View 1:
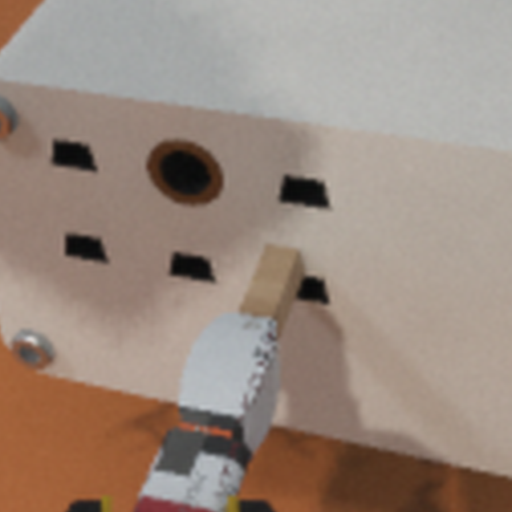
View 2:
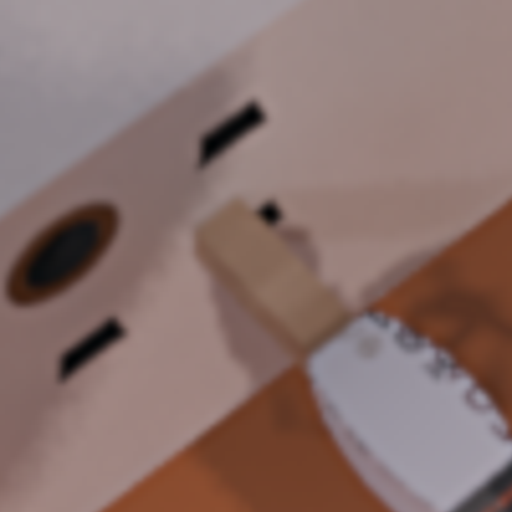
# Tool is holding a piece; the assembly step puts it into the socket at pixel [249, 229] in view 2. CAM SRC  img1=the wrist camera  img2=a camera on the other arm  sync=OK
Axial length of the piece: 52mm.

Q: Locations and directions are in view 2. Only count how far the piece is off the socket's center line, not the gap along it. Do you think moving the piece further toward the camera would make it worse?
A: Yes
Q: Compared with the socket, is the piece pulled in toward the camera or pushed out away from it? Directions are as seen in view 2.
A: Pulled in
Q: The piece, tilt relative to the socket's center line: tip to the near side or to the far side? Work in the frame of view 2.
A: Near side
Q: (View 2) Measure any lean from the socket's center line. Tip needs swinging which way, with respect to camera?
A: Away from the camera.
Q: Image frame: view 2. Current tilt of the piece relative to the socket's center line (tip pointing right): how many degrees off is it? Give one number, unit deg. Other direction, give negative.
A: 0
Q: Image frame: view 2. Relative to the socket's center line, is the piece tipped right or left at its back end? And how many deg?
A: 0 degrees
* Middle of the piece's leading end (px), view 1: (283, 255)
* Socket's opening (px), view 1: (305, 288)
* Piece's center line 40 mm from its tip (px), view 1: (186, 501)
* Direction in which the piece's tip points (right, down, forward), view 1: [0.35, -0.62, 0.70]
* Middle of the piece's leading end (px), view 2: (218, 221)
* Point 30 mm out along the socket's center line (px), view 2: (501, 497)
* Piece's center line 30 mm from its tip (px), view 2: (480, 497)
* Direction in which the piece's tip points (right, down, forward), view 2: [-0.68, -0.69, 0.24]
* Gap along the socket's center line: 0.3 mm
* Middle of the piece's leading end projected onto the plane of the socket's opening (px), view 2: (216, 219)
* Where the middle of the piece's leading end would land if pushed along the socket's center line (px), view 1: (284, 254)
